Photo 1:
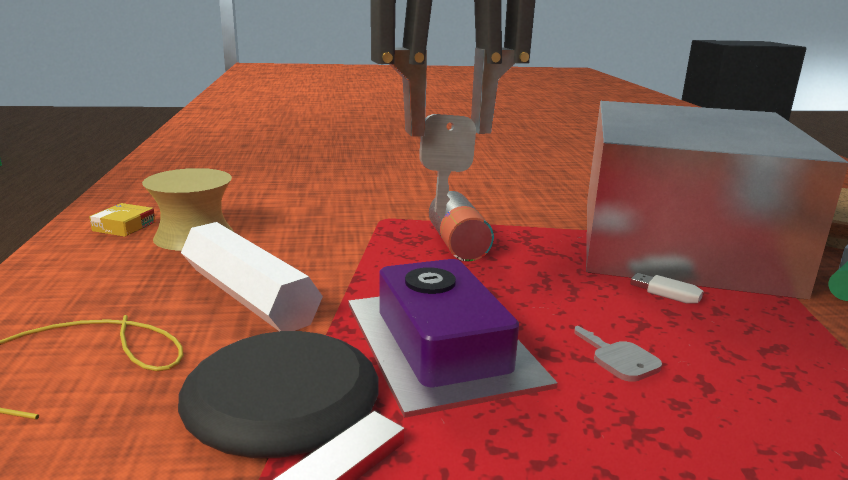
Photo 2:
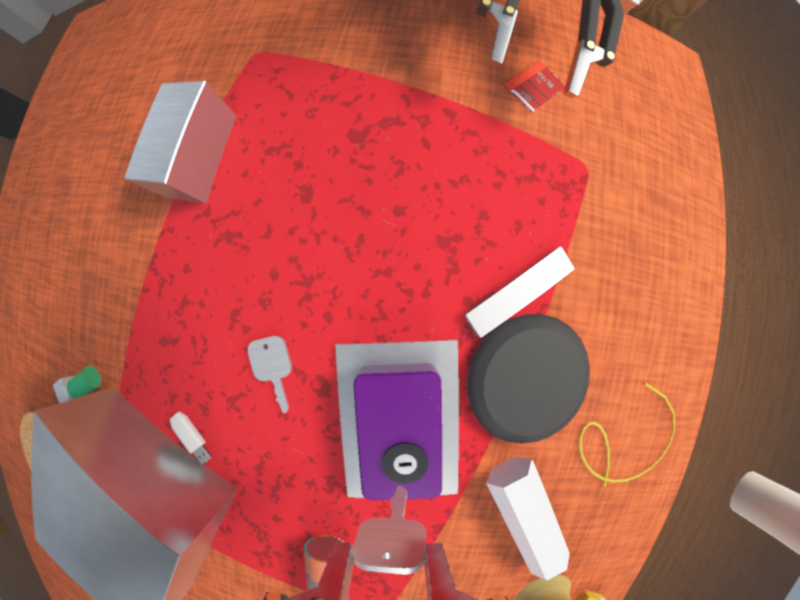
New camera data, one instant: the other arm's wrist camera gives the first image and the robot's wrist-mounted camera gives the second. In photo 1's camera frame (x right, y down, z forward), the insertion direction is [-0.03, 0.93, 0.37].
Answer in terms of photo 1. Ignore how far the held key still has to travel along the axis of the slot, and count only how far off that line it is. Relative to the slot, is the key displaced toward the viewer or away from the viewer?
Toward the viewer

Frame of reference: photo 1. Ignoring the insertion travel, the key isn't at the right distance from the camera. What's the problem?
It's too close to the camera.

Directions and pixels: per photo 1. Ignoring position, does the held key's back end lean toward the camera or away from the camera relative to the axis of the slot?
Away

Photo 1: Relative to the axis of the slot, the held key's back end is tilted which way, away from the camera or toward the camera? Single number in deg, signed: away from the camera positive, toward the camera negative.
+11

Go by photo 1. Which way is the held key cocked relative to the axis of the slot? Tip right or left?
Left
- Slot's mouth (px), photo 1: (430, 277)
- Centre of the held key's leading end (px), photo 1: (441, 217)
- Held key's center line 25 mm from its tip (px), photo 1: (445, 169)
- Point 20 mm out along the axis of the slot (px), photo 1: (431, 243)
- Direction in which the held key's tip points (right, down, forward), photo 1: [-0.08, 0.98, 0.19]
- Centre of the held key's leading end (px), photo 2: (399, 487)
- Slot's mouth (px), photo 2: (405, 464)
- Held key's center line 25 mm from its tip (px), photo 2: (394, 522)
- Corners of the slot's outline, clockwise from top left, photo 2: (398, 462), (412, 461), (412, 466), (398, 466)
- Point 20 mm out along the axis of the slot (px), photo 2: (405, 480)
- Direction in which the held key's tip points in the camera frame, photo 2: [0.10, -0.16, 0.98]
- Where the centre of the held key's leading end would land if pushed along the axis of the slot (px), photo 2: (399, 457)
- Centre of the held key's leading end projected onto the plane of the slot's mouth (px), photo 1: (438, 281)

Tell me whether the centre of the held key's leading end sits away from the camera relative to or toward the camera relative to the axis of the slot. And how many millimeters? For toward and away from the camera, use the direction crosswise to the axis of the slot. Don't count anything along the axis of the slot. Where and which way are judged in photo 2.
4.9 mm toward
